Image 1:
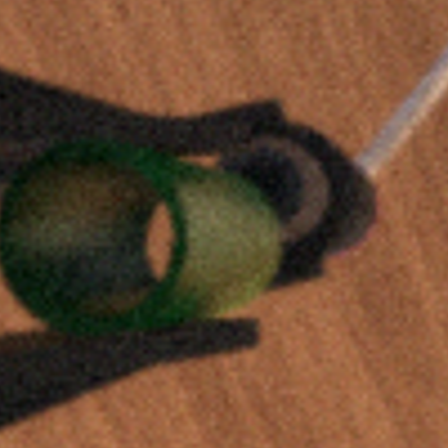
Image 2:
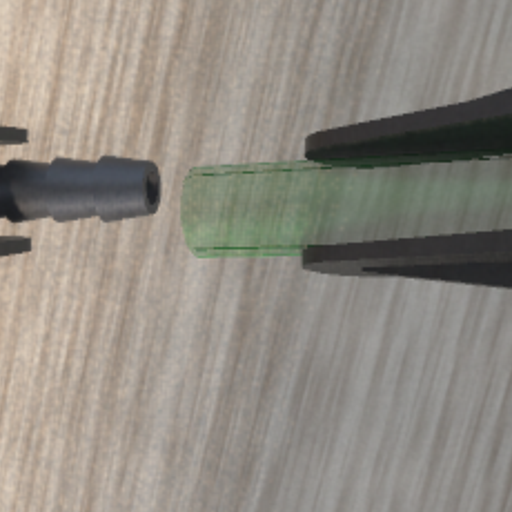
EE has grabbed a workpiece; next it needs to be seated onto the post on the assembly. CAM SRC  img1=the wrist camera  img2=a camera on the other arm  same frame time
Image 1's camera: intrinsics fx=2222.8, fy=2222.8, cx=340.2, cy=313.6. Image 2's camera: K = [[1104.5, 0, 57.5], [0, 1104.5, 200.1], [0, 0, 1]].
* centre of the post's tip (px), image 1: [260, 190]
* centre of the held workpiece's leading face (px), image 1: [207, 242]
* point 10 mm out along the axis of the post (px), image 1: [252, 187]
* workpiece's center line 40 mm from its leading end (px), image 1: [114, 238]
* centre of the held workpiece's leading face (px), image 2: [196, 212]
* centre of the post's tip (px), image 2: [152, 187]
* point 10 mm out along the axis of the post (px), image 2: [221, 186]
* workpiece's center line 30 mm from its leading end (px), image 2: [430, 203]
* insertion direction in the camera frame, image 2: [-0.90, 0.02, 0.43]
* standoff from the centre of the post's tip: 8 mm
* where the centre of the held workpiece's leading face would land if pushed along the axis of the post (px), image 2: [140, 213]
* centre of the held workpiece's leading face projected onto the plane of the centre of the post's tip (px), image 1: [216, 242]

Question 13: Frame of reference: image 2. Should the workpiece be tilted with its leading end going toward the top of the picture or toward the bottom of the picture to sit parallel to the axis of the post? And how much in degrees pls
up, 2 deg

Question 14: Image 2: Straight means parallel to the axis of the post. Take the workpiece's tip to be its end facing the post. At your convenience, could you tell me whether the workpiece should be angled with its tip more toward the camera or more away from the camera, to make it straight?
Toward

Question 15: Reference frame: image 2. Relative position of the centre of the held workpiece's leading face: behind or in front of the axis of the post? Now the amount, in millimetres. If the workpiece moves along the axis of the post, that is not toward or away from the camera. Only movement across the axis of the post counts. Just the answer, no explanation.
in front, 5 mm

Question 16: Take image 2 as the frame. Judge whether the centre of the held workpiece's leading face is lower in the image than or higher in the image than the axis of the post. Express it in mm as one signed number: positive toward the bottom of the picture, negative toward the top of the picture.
3

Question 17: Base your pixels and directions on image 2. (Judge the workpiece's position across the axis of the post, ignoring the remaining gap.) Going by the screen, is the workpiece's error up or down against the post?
The error is down on the screen.

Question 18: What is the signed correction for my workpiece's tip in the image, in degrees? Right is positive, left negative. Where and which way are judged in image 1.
-3°
